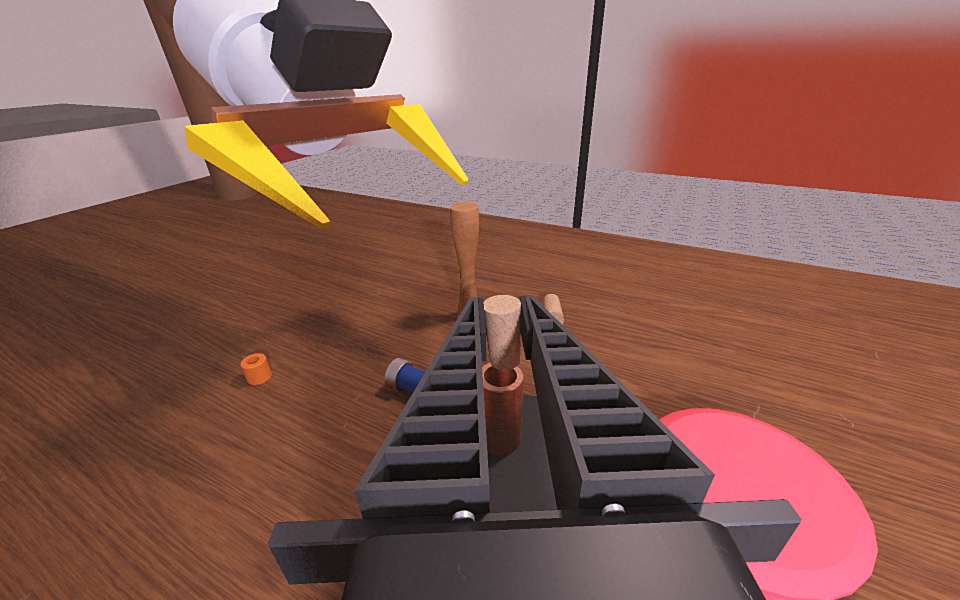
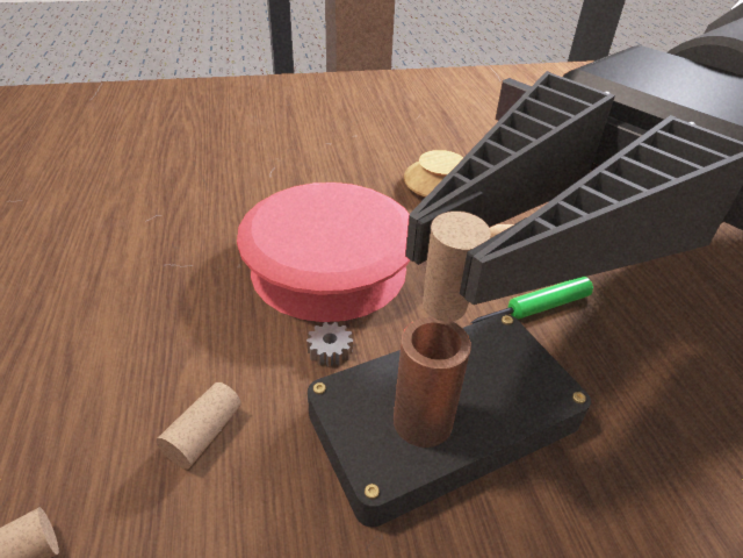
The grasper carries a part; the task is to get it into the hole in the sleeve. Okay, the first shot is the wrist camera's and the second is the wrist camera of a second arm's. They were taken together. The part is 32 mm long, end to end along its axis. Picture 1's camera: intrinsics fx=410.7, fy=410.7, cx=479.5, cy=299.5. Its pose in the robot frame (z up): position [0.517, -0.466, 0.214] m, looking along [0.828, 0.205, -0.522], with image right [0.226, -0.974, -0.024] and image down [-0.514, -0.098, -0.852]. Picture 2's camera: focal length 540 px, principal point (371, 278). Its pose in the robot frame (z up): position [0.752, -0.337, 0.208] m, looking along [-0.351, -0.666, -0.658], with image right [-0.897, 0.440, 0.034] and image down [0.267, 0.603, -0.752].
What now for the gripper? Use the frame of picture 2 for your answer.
Tilt the part's tail end 3° away from the viewer, pivoting on its tip. Shift the part 0.08 cm to the left and 0.43 cm toward the viewer. Then guide it straight in.
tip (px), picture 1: (505, 360)
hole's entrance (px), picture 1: (500, 375)
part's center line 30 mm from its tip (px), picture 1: (501, 308)
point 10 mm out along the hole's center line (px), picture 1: (500, 360)
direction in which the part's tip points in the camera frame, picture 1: [0.08, 0.86, 0.50]
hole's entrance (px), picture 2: (436, 340)
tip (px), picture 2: (444, 304)
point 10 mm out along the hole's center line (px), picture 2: (439, 320)
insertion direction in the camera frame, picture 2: [-0.03, 0.75, 0.66]
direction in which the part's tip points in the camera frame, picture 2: [-0.05, 0.71, 0.70]
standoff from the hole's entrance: 1.30 cm
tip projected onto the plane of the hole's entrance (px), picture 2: (440, 332)
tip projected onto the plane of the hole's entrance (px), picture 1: (504, 380)

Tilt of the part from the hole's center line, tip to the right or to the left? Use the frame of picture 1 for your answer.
right

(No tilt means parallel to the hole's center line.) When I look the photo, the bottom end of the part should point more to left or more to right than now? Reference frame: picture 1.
left

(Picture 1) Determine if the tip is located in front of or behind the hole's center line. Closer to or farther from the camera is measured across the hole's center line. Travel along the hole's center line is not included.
in front

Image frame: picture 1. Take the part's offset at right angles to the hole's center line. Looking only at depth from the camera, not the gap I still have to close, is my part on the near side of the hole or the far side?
It's on the near side.
